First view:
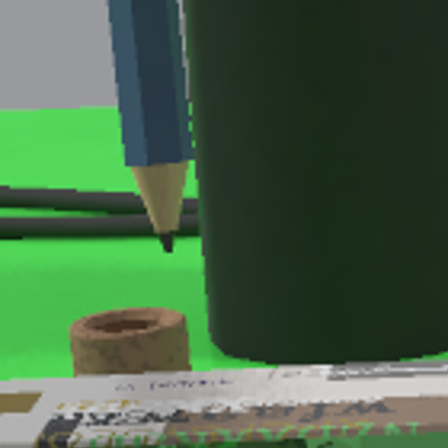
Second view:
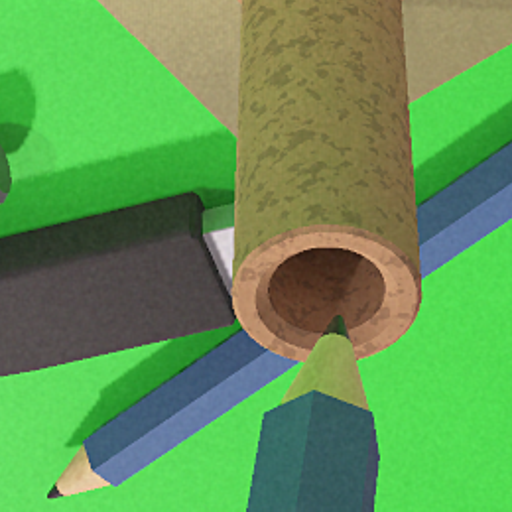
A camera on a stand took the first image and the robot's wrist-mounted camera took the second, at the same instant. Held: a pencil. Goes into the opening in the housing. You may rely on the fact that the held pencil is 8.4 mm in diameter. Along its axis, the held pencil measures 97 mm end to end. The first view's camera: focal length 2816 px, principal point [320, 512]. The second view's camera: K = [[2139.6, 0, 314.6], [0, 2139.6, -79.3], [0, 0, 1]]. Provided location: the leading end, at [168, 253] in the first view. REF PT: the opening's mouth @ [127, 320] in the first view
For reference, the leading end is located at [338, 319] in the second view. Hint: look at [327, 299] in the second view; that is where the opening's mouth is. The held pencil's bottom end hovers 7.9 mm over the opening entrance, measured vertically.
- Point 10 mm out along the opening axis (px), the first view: [119, 239]
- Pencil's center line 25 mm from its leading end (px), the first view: [147, 42]
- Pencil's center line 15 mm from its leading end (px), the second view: [314, 483]
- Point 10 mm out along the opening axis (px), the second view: [328, 398]
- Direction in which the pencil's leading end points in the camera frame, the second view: [0.11, -0.55, 0.82]
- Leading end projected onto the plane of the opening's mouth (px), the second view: [336, 242]
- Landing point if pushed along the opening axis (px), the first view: [174, 317]
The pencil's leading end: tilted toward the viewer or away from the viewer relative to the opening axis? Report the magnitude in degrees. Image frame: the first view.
Toward, 7 deg
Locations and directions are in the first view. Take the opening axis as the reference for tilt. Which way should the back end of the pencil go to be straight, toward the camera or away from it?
Toward the camera, by 7°.
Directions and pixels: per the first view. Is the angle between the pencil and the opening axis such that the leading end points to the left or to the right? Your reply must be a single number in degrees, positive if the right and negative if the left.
0
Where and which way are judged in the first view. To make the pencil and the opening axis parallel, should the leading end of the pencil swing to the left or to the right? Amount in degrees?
0 deg
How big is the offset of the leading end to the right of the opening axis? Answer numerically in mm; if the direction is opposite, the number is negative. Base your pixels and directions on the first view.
5.7
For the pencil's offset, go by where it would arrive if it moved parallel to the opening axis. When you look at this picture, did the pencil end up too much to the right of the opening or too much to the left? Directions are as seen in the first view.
right
